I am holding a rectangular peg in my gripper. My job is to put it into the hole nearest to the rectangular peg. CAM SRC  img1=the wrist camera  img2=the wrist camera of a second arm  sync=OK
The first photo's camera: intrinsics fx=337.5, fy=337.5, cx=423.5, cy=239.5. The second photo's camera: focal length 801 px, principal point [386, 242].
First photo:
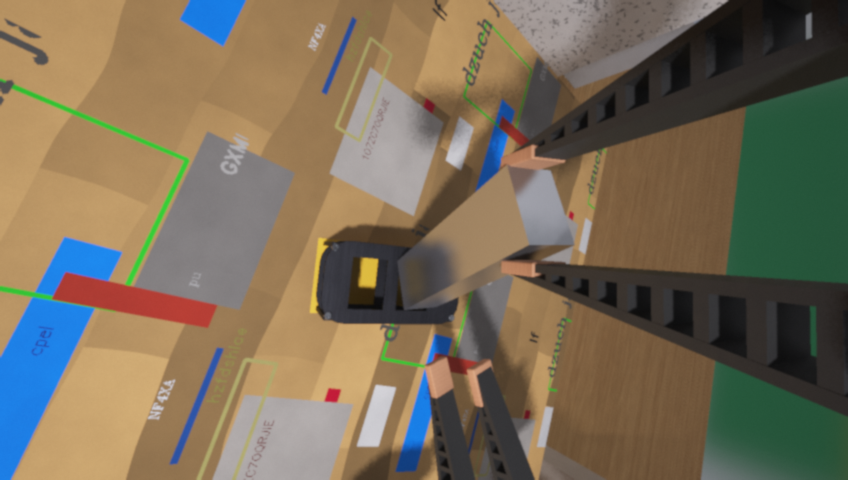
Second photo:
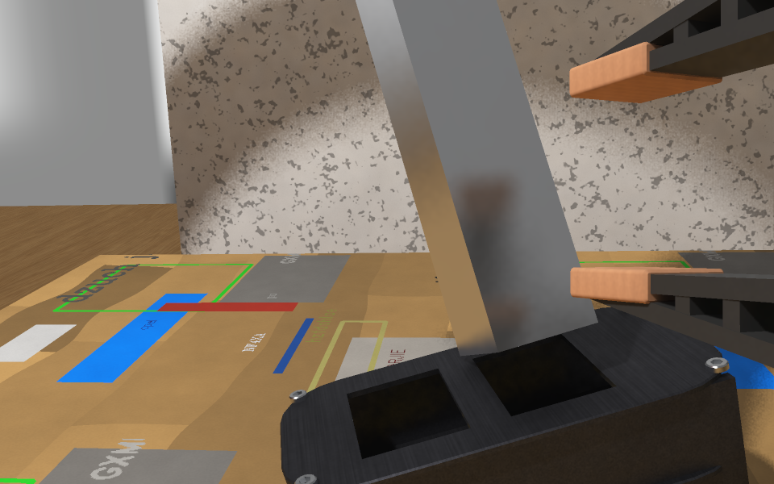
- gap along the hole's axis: 7.8 mm
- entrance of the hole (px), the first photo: [413, 286]
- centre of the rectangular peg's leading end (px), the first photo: [416, 284]
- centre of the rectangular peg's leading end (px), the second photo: [524, 340]
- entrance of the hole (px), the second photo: [538, 371]
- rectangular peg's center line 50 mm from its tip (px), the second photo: [466, 150]
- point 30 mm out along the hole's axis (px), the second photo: [516, 258]
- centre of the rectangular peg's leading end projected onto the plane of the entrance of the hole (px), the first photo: [412, 282]

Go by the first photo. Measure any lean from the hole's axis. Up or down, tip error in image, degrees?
Down 21°

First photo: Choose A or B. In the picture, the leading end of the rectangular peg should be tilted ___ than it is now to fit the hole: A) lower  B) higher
B

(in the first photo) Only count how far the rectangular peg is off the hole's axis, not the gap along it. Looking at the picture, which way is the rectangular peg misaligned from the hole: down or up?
Up
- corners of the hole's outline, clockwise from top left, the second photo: [472, 358], [561, 333], [616, 386], [511, 416]
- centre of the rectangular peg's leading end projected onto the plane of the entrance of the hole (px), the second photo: [529, 368]

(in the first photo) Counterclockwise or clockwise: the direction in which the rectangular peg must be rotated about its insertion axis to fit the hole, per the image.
clockwise

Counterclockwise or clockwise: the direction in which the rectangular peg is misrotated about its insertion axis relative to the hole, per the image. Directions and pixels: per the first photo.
counterclockwise
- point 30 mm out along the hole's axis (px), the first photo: [431, 292]
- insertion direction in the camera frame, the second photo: [0.23, 0.94, 0.25]
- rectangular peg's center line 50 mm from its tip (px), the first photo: [450, 262]

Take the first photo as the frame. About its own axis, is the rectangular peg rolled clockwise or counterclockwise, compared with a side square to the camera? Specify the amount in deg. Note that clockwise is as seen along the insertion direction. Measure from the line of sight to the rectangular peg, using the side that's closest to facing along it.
clockwise, 26°
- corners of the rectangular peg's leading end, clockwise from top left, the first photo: [397, 261], [427, 260], [435, 307], [404, 310]

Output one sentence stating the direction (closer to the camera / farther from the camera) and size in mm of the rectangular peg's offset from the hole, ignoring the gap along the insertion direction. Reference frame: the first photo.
The rectangular peg is 1.9 mm closer to the camera.

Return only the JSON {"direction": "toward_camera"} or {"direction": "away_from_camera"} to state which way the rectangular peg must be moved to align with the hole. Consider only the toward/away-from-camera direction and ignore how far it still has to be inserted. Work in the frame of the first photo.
{"direction": "away_from_camera"}

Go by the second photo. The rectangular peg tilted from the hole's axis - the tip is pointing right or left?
right

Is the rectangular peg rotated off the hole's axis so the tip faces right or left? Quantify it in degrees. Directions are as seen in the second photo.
right, 6°

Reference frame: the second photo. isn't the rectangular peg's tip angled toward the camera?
yes

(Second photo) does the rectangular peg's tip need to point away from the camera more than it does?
yes
